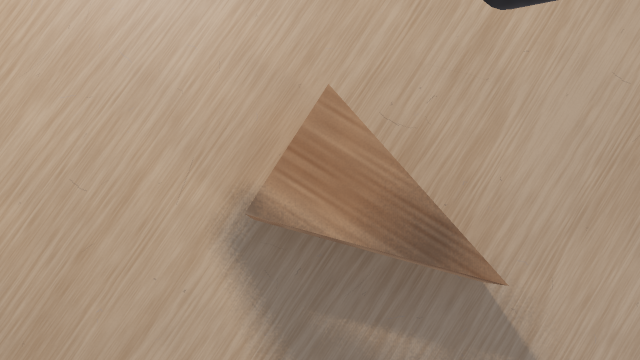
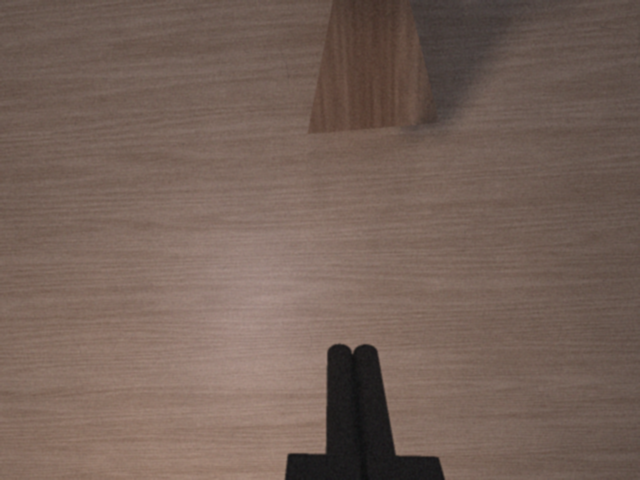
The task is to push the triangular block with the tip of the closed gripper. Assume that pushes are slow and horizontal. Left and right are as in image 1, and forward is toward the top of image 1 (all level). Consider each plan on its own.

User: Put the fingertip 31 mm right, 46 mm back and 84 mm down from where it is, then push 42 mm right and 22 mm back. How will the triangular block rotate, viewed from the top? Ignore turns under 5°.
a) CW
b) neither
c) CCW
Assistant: b

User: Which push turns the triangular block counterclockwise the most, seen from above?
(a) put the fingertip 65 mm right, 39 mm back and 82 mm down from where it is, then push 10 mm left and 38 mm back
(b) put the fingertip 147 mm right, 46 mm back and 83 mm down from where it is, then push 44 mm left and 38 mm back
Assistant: (a)

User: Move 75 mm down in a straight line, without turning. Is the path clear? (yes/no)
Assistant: yes

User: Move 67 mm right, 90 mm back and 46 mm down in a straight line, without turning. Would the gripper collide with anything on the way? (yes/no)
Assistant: no

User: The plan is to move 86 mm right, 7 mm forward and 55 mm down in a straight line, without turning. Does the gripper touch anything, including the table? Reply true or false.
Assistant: false
